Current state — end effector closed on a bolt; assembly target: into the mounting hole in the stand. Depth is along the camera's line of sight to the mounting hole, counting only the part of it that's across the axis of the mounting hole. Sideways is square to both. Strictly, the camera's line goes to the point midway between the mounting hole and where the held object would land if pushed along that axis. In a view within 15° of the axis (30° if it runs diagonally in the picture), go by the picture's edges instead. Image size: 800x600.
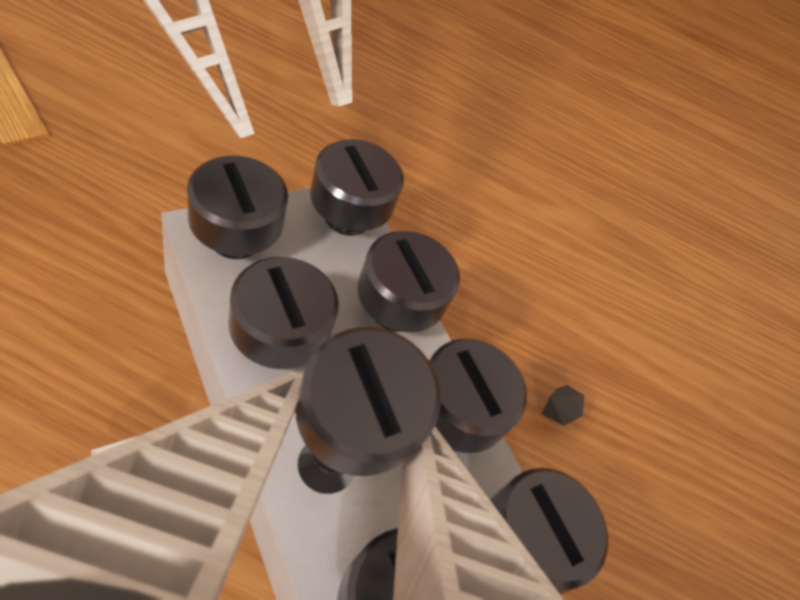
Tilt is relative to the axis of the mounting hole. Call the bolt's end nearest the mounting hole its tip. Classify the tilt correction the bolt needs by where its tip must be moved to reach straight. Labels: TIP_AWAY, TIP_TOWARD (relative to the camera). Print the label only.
TIP_TOWARD

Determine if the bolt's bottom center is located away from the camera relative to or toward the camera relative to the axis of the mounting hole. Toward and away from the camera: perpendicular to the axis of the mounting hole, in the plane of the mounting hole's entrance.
away

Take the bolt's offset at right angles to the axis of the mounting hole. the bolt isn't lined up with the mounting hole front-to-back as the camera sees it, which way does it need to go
forward, toward the camera

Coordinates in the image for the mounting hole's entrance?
[327, 464]

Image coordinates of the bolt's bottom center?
[336, 447]

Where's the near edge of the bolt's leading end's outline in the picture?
[325, 470]

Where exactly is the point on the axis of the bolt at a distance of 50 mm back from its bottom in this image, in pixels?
[364, 405]

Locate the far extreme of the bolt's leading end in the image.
[347, 424]

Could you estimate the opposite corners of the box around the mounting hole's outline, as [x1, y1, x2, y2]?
[297, 436, 356, 494]

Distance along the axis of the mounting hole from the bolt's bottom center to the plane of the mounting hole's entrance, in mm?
7.7 mm

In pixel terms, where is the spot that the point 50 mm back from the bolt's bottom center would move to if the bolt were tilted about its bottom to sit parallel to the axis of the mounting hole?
[366, 383]

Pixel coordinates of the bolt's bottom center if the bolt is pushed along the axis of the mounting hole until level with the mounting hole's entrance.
[332, 455]
